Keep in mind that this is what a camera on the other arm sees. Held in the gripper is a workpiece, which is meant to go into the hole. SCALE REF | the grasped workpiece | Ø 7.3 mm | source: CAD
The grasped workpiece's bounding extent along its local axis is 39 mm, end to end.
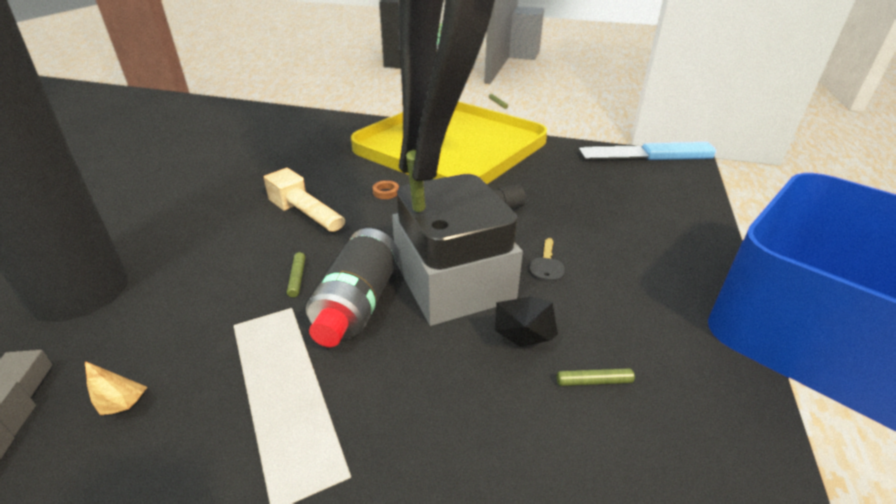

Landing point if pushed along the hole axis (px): (419, 211)
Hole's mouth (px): (439, 224)
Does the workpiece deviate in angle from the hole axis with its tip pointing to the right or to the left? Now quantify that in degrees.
Right, 2.3 degrees
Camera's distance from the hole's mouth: 27.1 cm
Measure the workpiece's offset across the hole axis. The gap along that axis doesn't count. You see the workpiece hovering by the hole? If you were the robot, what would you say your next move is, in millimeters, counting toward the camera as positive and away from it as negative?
+14 mm
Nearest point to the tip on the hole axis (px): (439, 221)
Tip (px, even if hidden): (419, 208)
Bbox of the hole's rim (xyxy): [431, 220, 448, 229]
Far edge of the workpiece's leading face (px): (419, 204)
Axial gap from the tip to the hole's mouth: 2 mm
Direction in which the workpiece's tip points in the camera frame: [0.02, 0.63, 0.78]
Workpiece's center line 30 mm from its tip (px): (415, 167)
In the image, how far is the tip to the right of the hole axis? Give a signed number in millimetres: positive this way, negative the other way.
-11
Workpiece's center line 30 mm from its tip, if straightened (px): (417, 159)
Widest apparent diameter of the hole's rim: 17 px
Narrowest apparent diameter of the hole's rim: 10 px
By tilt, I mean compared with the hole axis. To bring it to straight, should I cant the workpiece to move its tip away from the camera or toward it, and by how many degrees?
Tip toward the camera, 14.5°
